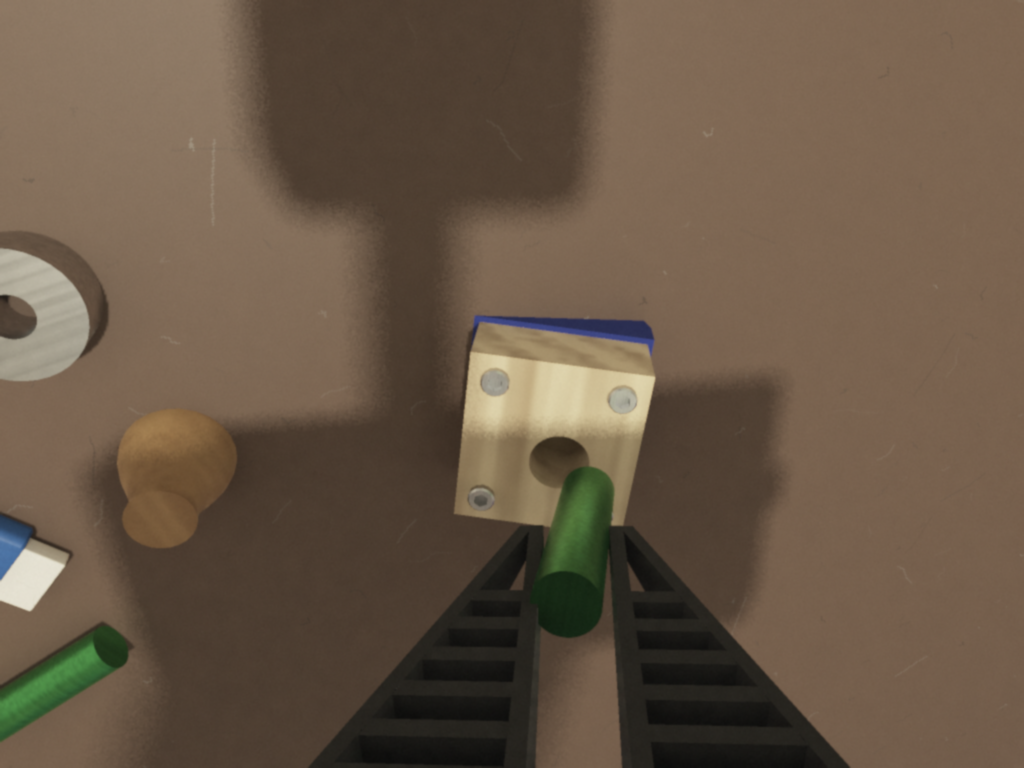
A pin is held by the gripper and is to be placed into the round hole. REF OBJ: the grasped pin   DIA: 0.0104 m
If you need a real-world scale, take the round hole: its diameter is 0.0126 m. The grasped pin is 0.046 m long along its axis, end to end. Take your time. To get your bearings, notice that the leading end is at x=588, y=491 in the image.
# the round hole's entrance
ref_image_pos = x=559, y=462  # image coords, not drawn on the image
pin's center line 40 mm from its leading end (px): x=569, y=586
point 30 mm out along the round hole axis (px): x=556, y=552
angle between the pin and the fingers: 13°
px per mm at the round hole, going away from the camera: 4.1
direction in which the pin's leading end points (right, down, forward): [0.16, -0.22, 0.96]
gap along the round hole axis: 8 mm
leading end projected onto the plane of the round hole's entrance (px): x=587, y=469
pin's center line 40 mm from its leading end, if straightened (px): x=593, y=635
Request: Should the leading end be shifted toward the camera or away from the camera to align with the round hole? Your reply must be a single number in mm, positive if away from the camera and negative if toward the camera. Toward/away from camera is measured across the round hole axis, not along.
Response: -2
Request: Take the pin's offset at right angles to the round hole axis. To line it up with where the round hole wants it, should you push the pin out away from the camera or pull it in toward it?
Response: Pull in
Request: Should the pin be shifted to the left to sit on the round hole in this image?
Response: Yes
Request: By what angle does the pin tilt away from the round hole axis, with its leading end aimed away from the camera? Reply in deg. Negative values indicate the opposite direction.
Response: 12
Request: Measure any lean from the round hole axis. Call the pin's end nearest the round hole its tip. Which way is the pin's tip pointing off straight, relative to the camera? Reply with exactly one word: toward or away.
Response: away
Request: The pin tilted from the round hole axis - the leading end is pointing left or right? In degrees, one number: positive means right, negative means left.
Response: 5
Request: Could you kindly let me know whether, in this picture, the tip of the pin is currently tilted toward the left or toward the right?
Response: The tip is tilted toward the right.
